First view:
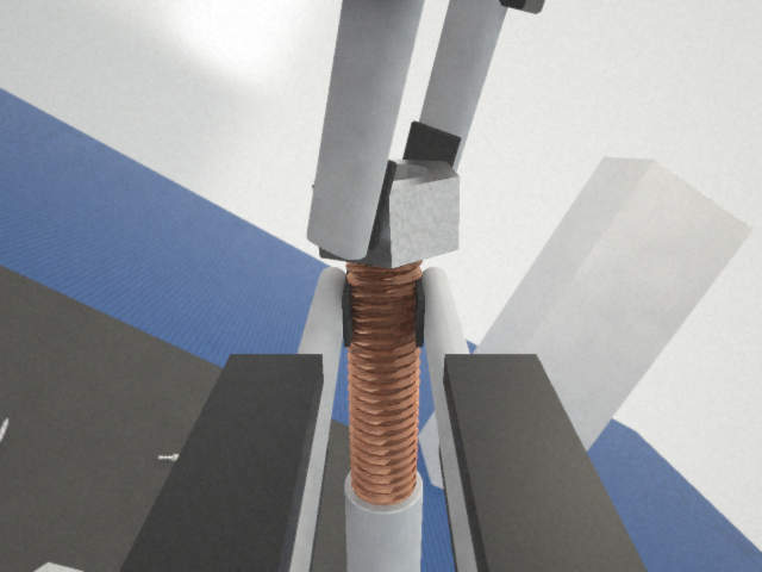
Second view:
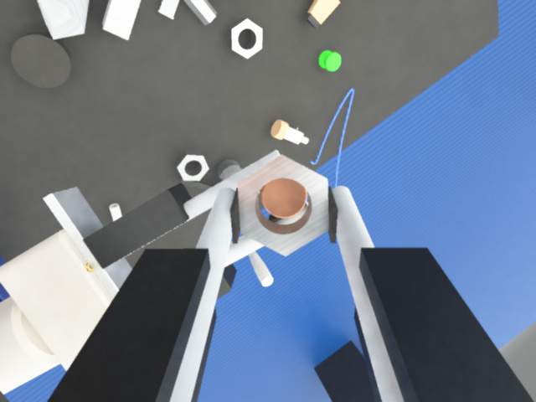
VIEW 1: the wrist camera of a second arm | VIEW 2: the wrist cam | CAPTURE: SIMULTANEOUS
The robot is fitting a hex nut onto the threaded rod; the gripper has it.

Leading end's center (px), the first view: (387, 241)
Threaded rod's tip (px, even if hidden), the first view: (383, 250)
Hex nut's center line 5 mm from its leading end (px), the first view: (386, 224)
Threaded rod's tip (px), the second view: (284, 195)
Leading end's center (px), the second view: (283, 199)
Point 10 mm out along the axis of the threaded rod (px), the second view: (286, 198)
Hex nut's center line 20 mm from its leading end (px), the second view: (283, 206)
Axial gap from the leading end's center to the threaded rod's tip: 3.2 mm
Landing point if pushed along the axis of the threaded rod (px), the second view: (282, 199)
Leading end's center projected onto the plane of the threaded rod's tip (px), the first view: (387, 251)

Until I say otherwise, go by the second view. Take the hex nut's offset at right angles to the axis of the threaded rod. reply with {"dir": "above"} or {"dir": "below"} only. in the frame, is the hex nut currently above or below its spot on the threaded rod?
{"dir": "below"}

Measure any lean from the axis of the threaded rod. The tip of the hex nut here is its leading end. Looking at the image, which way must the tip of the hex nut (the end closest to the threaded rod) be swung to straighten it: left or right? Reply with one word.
left

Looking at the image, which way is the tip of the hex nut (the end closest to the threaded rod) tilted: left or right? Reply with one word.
right
